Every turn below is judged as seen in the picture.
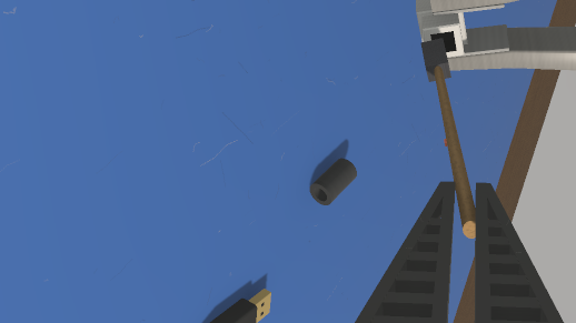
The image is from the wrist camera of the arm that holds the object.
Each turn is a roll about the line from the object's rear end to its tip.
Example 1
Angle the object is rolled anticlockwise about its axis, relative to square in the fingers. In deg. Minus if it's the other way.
8
